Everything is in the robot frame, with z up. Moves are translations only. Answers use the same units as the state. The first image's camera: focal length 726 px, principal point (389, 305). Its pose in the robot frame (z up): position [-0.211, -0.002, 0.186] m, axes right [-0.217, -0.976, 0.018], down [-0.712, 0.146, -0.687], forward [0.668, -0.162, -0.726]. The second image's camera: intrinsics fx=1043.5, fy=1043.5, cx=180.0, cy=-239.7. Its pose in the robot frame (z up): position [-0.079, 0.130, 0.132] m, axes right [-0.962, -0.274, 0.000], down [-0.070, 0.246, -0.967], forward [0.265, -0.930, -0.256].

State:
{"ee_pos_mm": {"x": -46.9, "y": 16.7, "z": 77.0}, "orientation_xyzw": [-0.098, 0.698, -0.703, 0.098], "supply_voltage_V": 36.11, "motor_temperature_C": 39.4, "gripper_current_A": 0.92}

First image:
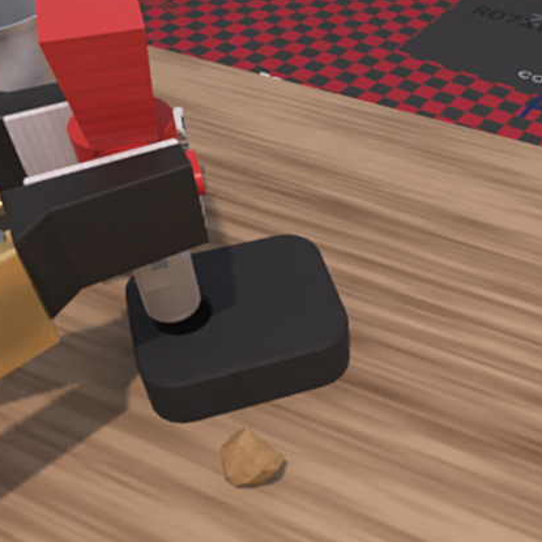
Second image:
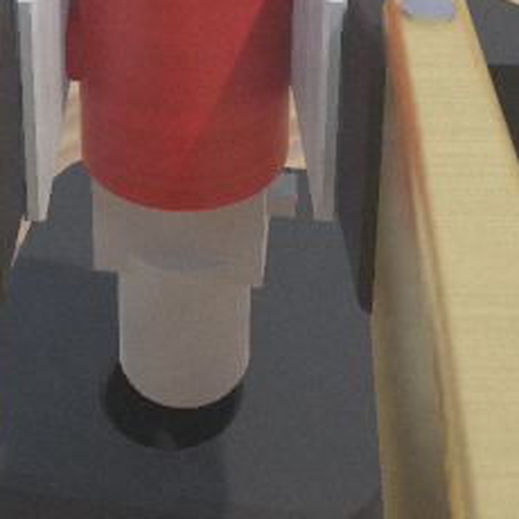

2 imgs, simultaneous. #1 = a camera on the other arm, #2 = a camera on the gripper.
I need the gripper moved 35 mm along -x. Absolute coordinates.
{"x": -81.9, "y": 16.7, "z": 77.0}
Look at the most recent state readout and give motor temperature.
39.4 C
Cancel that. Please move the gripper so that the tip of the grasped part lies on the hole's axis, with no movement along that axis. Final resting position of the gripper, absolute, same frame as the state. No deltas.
{"x": -44.7, "y": 15.1, "z": 77.0}
